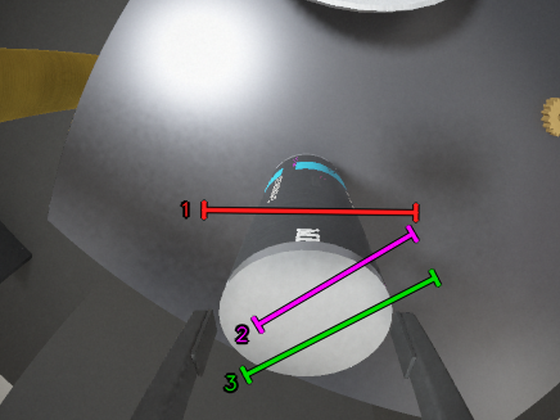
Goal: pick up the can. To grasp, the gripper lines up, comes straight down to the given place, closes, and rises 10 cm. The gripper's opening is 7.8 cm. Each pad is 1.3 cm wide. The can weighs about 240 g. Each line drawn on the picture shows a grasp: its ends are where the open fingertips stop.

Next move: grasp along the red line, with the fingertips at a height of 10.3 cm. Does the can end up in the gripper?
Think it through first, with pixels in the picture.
Open fingertips: [204, 209] and [415, 212]
Way in: clear.
The fingers overlap it by 3.1 cm from their tips.
They meet a corner or a slope.
That's too steep for friction to hold.
Answer: No
